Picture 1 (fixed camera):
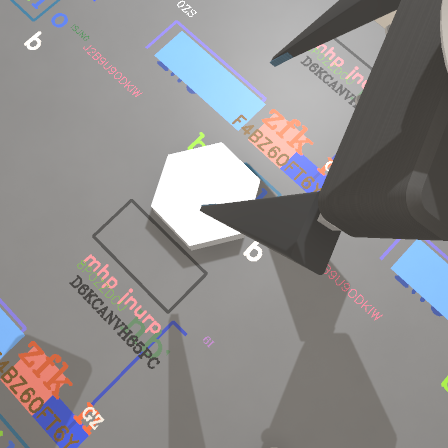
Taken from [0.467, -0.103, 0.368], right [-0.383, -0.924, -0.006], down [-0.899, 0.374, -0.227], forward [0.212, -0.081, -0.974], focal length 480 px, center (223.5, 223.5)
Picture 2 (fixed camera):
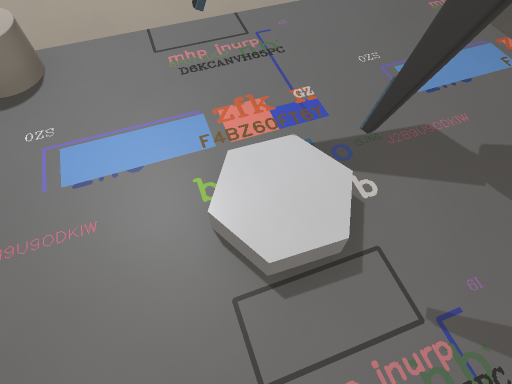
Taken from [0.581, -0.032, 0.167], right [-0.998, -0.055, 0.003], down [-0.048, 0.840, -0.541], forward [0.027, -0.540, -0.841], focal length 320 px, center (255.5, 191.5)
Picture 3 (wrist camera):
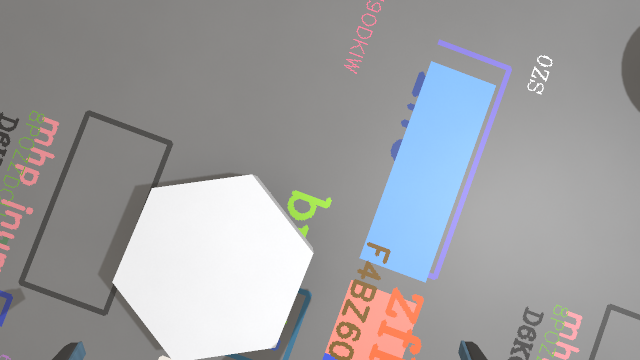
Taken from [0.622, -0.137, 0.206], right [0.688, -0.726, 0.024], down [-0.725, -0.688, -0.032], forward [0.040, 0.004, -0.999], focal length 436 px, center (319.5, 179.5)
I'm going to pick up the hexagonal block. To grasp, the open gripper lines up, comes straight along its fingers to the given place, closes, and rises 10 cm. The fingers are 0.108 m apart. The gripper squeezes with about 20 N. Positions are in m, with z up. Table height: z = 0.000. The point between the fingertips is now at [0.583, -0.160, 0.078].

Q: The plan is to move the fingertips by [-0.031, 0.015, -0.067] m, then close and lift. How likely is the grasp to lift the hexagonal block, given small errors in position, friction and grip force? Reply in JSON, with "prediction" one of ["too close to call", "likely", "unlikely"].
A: {"prediction": "too close to call"}

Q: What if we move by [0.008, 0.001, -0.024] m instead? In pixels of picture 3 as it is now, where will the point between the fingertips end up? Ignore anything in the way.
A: [294, 302]

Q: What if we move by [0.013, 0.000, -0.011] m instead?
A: [305, 303]

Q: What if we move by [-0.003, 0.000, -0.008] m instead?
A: [268, 346]

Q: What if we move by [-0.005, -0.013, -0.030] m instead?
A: [297, 353]

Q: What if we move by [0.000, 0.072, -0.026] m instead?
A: [130, 178]

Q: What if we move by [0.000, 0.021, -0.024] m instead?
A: [234, 280]
